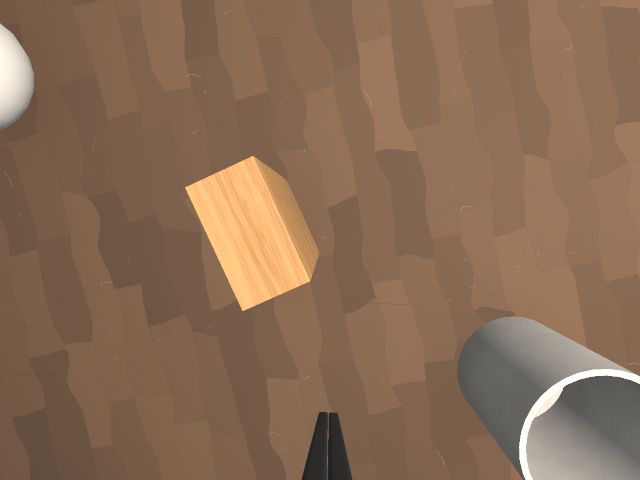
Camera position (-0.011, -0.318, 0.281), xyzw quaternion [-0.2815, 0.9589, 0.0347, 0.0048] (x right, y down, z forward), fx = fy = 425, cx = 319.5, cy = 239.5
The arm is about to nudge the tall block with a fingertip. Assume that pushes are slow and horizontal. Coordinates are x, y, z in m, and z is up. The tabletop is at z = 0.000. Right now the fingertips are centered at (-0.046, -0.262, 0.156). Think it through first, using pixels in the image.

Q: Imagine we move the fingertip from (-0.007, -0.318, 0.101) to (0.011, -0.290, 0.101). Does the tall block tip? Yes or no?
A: Center of mass: (270, 228)
Path: (323, 207) to (251, 239)
The push is 0.101 m up, and the edge of the base is 0.015 m past the center of mass.
Tipping takes table friction over about 0.1, and most tables have more.
Answer: Yes
